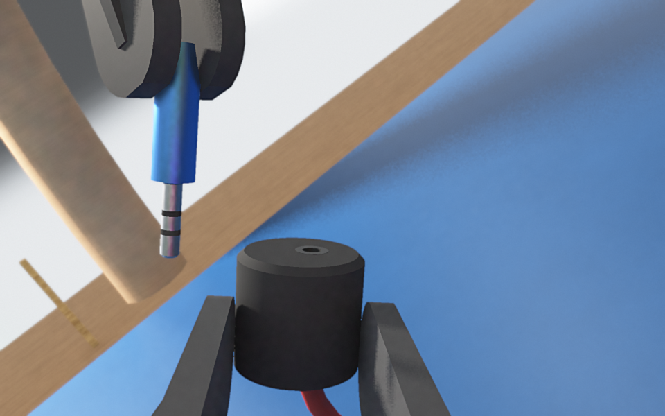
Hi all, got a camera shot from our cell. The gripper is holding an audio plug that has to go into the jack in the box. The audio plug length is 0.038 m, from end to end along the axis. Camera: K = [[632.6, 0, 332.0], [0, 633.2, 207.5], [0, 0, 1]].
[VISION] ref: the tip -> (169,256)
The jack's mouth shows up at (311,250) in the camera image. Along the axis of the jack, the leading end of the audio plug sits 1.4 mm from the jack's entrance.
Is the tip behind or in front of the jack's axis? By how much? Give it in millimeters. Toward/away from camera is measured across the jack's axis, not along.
In front, 12 mm
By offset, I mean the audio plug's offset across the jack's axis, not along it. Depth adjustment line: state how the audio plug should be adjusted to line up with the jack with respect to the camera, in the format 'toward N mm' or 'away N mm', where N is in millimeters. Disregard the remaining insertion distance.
away 12 mm
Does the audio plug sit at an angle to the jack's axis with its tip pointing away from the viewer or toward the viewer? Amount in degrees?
Toward, 2 deg
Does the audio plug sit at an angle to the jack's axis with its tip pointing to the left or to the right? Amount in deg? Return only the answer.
Left, 2 deg
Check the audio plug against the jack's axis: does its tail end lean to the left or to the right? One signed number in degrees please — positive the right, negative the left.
2
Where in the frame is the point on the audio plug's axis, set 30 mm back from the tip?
(177,90)
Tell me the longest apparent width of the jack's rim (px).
19 px
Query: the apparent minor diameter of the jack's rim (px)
5 px
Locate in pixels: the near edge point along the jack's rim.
(312,252)
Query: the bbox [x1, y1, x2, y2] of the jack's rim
[302, 247, 321, 252]
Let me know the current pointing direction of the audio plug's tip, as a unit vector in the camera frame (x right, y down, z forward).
[-0.09, 0.98, 0.15]
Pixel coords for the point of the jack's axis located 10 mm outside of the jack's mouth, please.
(314,202)
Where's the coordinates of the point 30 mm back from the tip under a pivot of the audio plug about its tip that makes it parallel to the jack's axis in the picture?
(170,89)
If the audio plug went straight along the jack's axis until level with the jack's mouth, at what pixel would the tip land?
(169,264)
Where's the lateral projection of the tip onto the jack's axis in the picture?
(312,243)
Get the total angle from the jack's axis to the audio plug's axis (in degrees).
3 deg
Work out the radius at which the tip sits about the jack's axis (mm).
30 mm
